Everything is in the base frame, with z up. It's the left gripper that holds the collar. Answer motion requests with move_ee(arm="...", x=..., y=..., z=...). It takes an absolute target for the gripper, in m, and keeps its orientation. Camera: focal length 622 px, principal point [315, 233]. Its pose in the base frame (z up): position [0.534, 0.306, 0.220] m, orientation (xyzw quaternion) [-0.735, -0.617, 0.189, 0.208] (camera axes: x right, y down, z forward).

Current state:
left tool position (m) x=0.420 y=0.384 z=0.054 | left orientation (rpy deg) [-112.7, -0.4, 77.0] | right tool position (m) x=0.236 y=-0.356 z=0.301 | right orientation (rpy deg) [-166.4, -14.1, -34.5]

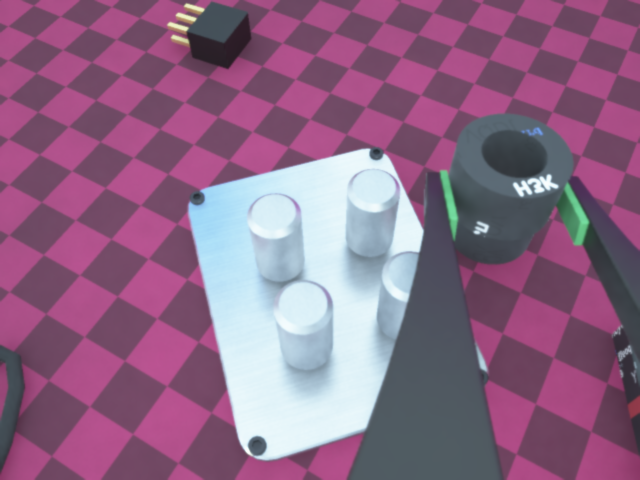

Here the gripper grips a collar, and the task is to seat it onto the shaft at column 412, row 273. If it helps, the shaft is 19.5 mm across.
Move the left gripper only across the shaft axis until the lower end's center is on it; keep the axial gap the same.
move_ee(arm="left", x=0.437, y=0.352, z=0.054)
